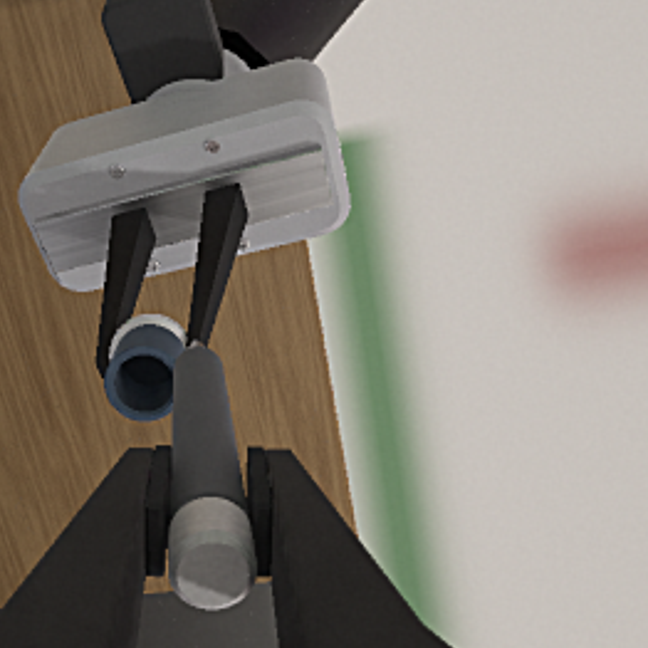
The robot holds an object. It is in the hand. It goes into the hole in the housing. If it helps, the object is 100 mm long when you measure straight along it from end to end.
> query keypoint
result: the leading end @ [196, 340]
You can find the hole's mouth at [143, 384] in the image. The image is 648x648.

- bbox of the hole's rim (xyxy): [113, 355, 173, 413]
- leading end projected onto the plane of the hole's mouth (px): [196, 340]
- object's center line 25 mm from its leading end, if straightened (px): [194, 373]
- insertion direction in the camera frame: [0.00, -0.29, 0.96]
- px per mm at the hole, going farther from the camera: 4.1
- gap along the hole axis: 0.2 mm
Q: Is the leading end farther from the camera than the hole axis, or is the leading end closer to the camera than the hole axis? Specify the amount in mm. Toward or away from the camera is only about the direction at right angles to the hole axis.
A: 12.5 mm closer
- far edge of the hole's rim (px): [139, 412]
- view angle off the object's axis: 15°
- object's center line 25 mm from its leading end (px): [198, 373]
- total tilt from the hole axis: 2°
